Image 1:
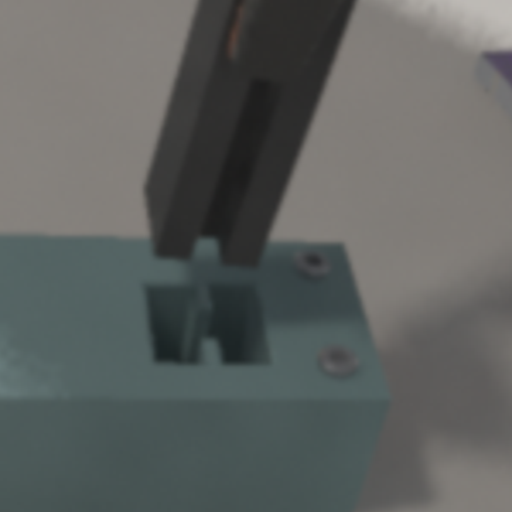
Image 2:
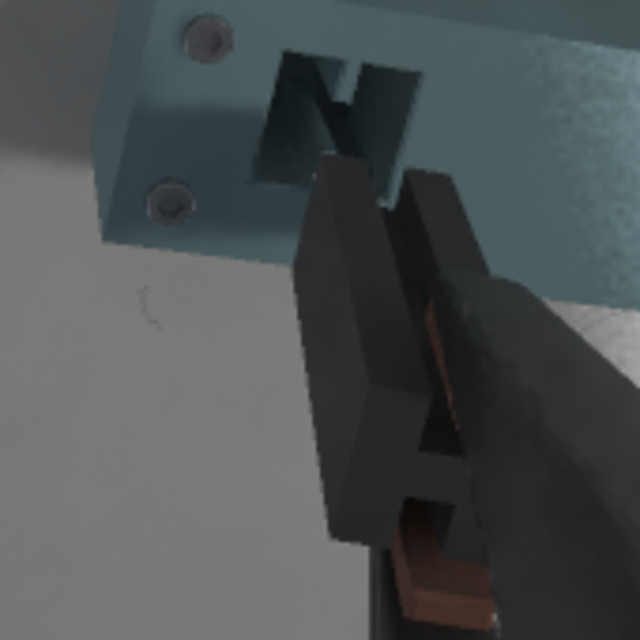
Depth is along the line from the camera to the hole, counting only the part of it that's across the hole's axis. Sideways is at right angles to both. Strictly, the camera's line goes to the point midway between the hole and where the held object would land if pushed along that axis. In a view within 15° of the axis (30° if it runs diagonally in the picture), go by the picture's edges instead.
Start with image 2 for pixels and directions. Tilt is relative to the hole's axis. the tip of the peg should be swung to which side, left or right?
left
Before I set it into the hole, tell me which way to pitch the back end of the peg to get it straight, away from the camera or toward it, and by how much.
Away from the camera by 6°
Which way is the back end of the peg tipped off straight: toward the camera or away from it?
The back end is tipped toward the camera.
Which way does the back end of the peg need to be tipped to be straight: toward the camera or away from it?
The back end needs to be tipped away from the camera.
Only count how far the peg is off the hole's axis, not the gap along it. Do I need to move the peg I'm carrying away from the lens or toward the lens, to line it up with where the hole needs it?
I need to move it toward the lens.
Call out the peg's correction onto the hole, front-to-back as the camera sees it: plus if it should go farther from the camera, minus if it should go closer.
-4.4 mm
